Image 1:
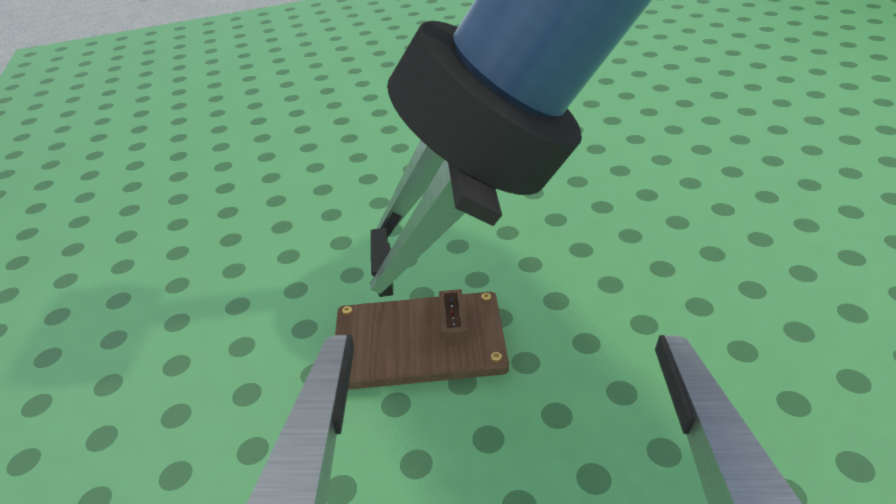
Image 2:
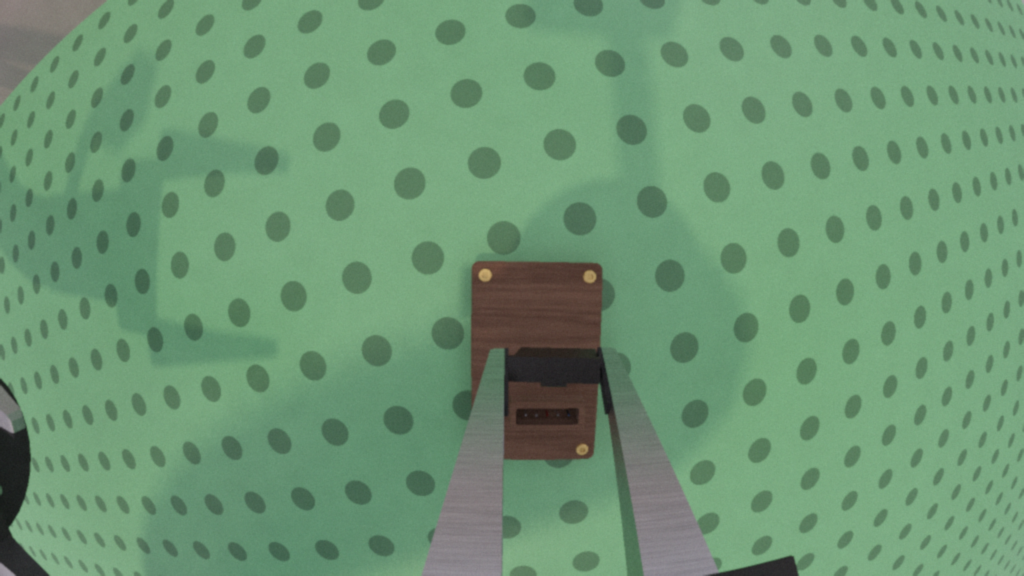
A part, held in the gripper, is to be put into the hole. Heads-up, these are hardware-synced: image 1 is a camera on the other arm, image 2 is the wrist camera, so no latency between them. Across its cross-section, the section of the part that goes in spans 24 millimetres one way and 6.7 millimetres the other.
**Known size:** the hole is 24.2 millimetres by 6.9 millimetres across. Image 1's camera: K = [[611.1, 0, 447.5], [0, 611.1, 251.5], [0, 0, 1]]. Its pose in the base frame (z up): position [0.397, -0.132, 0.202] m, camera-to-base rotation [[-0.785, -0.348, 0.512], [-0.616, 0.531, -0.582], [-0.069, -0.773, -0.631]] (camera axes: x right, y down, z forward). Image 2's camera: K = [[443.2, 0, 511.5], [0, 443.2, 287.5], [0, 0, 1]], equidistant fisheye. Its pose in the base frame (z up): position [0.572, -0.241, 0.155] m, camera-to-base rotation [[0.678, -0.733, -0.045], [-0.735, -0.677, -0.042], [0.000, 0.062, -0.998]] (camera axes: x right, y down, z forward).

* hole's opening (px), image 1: (452, 309)
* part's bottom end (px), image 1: (385, 276)
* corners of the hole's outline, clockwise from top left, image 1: (443, 293), (457, 292), (461, 327), (446, 328)
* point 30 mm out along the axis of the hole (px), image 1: (447, 262)
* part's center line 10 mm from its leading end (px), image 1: (382, 262)
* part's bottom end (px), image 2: (557, 358)
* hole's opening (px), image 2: (547, 416)
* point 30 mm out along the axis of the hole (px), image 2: (554, 448)
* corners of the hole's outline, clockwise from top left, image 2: (516, 408), (579, 408), (578, 424), (516, 424)
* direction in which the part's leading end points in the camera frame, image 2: [0.16, -0.03, 0.99]
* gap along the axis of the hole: 0.025 m
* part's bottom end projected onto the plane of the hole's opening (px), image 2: (550, 343)
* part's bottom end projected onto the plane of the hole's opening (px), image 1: (392, 315)
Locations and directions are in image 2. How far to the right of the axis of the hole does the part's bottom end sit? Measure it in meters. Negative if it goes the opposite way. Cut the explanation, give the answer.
0.009
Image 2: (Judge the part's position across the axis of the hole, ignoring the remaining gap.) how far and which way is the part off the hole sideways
9 mm right
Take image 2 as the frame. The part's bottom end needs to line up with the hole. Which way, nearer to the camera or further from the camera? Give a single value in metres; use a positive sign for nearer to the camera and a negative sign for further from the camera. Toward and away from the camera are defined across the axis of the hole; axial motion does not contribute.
-0.027
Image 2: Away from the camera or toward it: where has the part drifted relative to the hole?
Toward it
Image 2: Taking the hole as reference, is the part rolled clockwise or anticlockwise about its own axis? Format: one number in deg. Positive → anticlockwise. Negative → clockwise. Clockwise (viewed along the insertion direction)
1
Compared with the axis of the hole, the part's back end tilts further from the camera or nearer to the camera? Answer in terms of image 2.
nearer
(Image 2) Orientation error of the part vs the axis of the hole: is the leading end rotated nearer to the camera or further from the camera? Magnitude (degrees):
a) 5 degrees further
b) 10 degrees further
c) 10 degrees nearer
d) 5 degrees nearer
a
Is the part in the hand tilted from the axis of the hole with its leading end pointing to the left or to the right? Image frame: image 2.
right
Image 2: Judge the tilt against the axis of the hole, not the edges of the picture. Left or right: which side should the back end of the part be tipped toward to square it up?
Right
